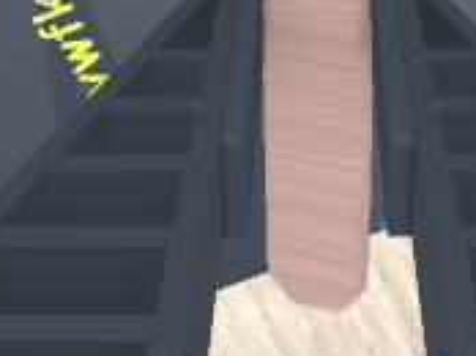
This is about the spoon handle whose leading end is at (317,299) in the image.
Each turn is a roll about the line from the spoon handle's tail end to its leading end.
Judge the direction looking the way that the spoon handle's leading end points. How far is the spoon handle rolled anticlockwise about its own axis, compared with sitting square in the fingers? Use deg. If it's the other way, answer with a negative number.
-19
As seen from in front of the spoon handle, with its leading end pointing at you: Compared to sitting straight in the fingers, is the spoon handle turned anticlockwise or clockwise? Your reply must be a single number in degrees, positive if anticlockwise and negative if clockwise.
19
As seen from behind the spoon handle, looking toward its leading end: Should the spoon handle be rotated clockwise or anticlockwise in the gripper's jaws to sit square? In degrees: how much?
anticlockwise, 19°
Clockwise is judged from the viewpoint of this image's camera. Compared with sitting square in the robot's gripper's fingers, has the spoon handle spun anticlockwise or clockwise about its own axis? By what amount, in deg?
clockwise, 19°
